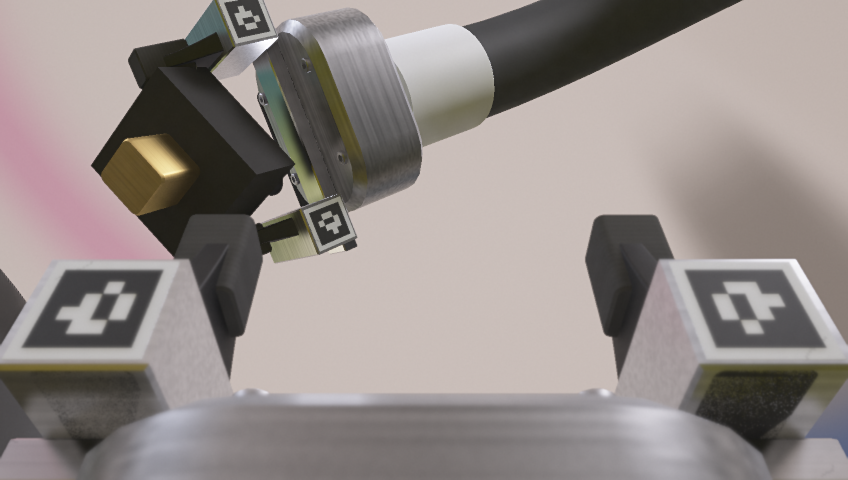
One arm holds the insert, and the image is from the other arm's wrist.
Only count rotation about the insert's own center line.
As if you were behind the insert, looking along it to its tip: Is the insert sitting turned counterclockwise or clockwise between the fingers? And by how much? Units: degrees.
Clockwise, 23.8 degrees

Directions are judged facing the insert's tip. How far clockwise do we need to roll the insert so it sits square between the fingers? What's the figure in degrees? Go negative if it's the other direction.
23.8
